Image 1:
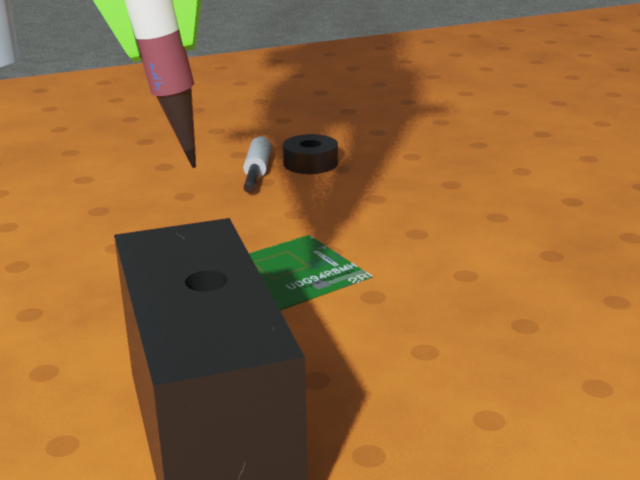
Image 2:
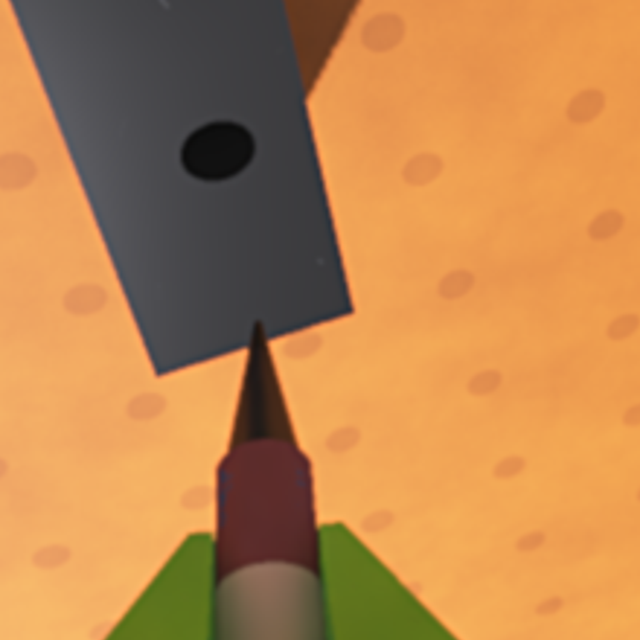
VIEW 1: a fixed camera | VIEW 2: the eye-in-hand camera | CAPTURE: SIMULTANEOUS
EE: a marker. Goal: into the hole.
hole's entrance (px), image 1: [206, 280]
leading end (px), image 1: [194, 167]
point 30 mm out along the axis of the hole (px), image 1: [199, 197]
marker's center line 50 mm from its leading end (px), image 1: [150, 5]
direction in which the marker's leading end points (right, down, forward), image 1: [0.18, 0.87, 0.45]
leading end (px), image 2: [258, 323]
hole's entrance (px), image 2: [218, 151]
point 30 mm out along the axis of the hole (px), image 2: [250, 269]
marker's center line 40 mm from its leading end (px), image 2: [268, 576]
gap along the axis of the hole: 40.4 mm
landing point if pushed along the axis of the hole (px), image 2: [213, 156]
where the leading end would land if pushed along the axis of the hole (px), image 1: [203, 282]

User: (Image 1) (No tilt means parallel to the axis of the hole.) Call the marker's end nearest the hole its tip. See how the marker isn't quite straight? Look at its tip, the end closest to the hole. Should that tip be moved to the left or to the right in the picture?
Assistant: Left

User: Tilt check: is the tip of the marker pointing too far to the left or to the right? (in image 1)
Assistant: right

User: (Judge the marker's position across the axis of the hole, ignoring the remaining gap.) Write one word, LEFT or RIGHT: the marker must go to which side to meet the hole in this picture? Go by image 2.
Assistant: RIGHT

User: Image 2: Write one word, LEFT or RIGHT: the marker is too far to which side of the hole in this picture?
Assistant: LEFT

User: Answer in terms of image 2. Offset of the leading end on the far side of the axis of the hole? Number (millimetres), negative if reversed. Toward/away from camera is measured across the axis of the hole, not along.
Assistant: 0.8
